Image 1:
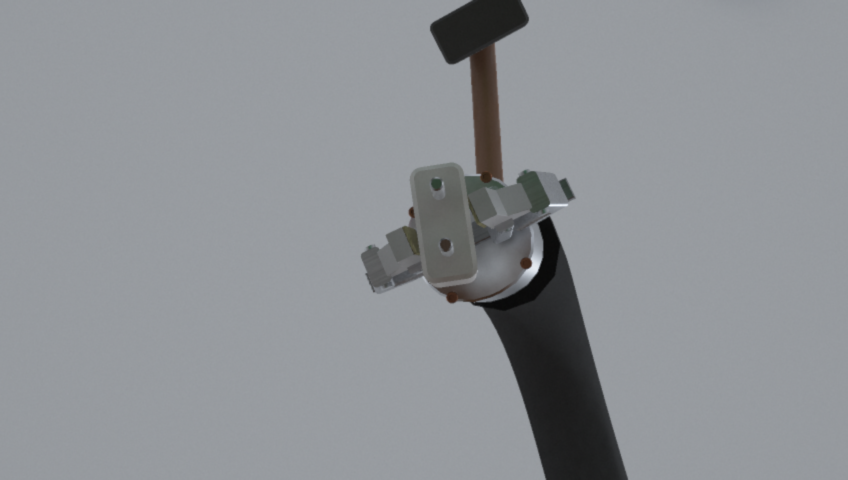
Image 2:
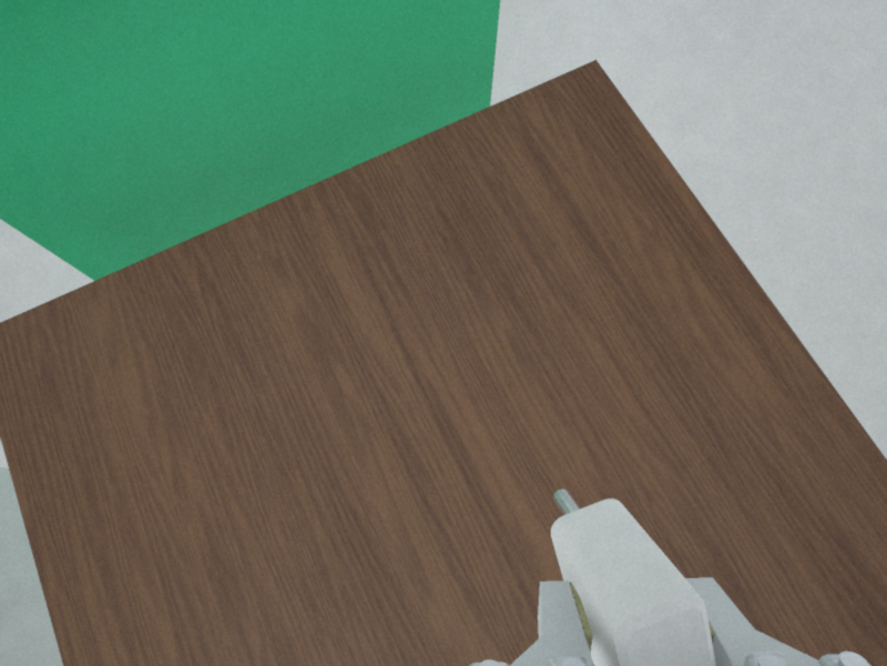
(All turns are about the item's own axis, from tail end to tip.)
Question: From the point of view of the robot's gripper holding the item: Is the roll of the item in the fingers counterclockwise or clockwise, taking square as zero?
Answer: counterclockwise

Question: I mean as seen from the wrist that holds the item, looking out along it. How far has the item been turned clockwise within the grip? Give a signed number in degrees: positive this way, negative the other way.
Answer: -16

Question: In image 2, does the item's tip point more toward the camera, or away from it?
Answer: away

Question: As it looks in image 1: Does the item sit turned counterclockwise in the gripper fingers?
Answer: no

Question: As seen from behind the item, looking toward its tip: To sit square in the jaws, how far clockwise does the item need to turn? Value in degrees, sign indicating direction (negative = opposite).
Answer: 16
